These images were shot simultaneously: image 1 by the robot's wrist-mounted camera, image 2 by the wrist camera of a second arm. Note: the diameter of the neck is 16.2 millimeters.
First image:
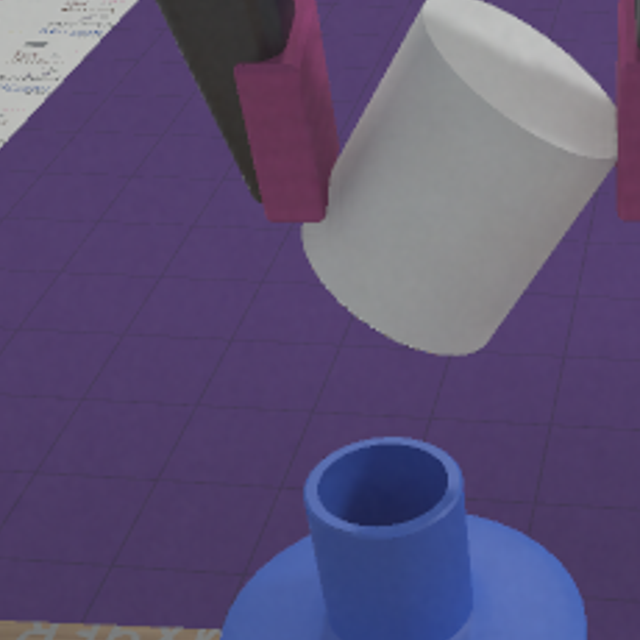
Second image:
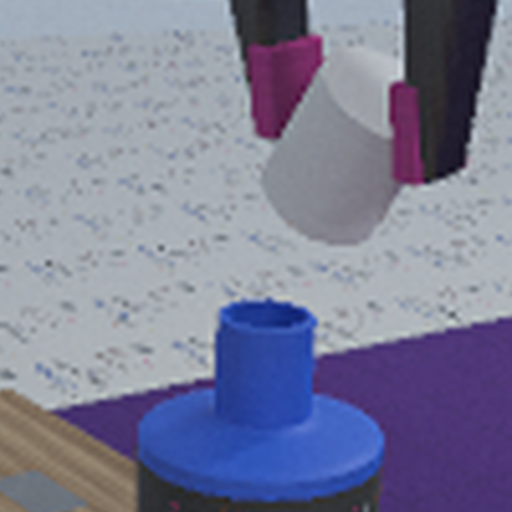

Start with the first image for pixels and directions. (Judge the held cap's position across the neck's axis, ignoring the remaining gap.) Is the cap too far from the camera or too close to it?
Too far from the camera, by 6.9 mm.

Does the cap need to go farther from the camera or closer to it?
Closer to the camera, by 6.9 mm.

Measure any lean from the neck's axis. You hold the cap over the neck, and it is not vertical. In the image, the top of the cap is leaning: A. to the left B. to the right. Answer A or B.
B

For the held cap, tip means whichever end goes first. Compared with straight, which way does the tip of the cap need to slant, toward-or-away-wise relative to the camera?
Toward the camera

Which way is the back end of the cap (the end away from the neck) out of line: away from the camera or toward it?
Toward it

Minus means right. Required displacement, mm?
4.1 mm

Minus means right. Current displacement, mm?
-4.1 mm

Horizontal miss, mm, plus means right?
4.1 mm
